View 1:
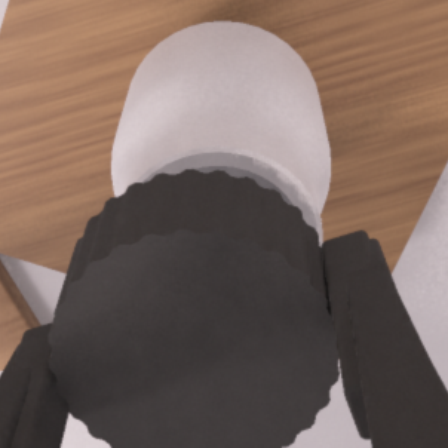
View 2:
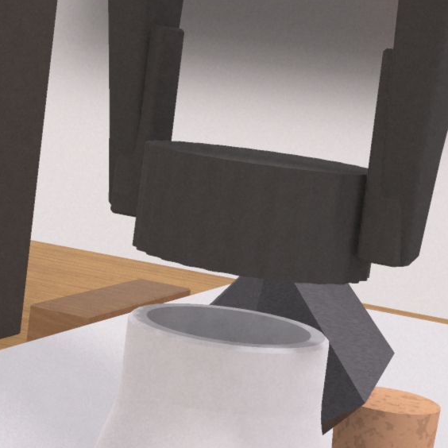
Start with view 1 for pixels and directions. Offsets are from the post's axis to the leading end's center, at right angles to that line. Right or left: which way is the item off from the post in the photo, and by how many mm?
Left, 2.4 mm
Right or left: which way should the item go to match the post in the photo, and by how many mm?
Right, 2.4 mm
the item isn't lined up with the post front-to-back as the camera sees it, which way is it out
back, away from the camera
